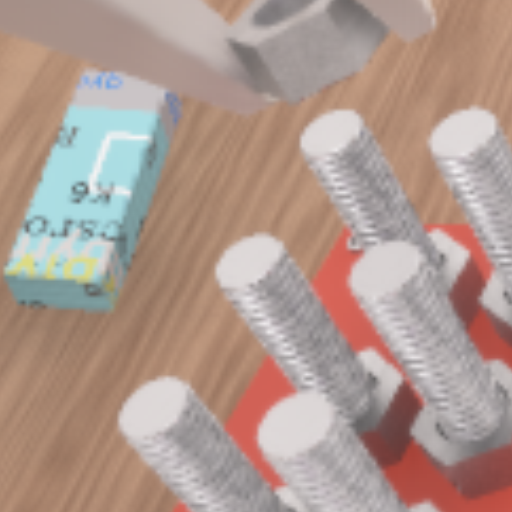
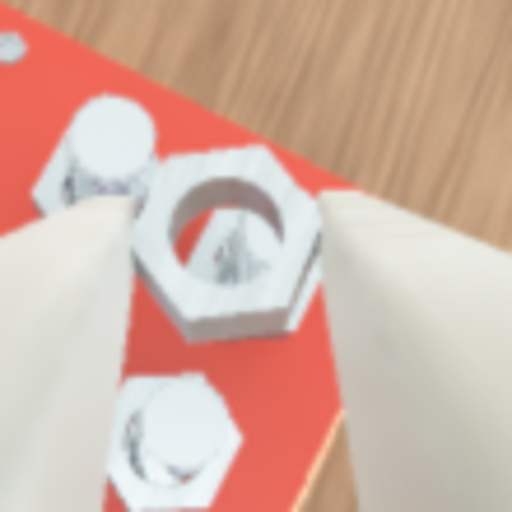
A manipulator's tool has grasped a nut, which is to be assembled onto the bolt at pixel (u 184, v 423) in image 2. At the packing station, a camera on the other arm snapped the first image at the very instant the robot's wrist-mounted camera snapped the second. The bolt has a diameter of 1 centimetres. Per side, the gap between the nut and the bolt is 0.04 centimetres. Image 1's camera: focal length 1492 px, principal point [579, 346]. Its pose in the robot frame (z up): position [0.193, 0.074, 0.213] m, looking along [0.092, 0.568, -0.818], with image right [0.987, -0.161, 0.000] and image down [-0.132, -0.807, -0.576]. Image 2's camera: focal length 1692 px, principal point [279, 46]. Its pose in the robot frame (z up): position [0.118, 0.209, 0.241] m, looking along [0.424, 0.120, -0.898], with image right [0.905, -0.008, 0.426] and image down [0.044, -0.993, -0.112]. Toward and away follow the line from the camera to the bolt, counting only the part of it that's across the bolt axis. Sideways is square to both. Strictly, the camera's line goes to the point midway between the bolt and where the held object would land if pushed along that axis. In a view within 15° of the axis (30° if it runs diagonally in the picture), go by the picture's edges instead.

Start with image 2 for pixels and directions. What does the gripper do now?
Tilt the nut's back end 6° to the right and 8° toward the bottom of the picture, pivoting on its leading end. Move the nut 2 mm to the left and 14 mm toward the bottom of the picture. Then slide it straight on.

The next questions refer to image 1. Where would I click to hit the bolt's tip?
[383, 267]

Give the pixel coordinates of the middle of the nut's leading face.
[329, 59]

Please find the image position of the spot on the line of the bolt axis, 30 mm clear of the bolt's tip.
[268, 81]

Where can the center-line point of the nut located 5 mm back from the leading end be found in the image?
[306, 25]

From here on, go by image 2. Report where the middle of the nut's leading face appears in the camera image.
[227, 259]

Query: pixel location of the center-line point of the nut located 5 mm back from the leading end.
[226, 242]

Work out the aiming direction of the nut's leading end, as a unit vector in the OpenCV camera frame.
[-0.02, 0.43, 0.90]

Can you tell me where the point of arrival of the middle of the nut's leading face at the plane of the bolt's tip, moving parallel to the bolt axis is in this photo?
[208, 292]

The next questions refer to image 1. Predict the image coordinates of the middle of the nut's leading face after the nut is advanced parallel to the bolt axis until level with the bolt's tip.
[402, 187]

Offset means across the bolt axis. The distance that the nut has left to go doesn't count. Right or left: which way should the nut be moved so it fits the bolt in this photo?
left

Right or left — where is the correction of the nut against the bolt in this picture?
Left

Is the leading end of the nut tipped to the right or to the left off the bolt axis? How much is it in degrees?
3° right

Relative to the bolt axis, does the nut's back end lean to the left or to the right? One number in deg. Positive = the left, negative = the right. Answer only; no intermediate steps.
+3
